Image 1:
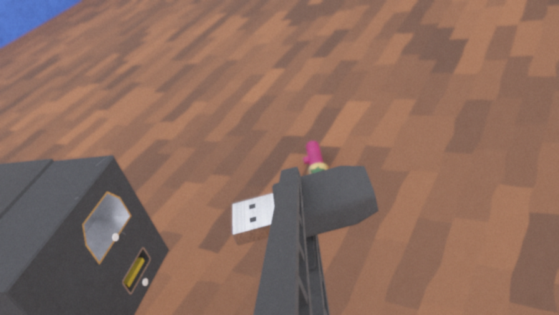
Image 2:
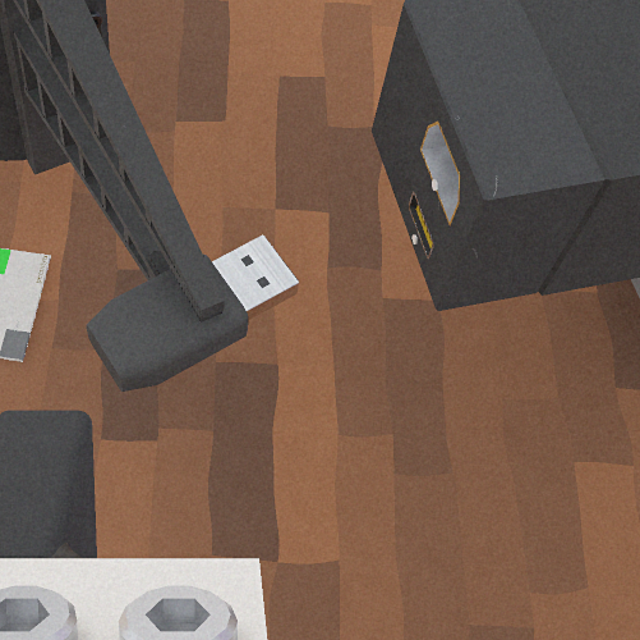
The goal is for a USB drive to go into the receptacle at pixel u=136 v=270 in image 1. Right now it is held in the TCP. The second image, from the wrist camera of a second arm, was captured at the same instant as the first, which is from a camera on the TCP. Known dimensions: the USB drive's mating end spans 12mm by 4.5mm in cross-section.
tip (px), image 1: (234, 224)
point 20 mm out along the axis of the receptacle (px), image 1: (197, 270)
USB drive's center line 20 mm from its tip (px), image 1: (307, 205)
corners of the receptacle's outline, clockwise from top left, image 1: (142, 248), (149, 259), (130, 293), (122, 282)
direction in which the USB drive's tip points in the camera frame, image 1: [-0.96, 0.27, 0.08]
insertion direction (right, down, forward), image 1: [-0.93, 0.08, 0.36]
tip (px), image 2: (280, 263)
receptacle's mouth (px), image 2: (421, 225)
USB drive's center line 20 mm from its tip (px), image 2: (187, 313)
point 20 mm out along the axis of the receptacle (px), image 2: (323, 242)
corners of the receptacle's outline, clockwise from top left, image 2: (414, 193), (433, 244), (428, 257), (409, 206)
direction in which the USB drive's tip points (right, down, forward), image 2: [0.85, -0.46, 0.24]
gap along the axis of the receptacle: 32 mm
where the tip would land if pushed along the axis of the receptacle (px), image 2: (443, 235)
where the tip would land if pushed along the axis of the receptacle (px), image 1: (136, 227)
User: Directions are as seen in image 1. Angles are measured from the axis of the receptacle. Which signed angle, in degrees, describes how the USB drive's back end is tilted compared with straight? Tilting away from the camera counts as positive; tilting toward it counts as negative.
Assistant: +14°
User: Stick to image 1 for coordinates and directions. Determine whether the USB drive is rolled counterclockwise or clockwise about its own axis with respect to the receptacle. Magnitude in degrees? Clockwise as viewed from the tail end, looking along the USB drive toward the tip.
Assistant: 0 deg
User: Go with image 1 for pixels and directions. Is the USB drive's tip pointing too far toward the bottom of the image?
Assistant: Yes
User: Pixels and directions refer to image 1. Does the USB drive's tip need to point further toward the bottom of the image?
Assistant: No
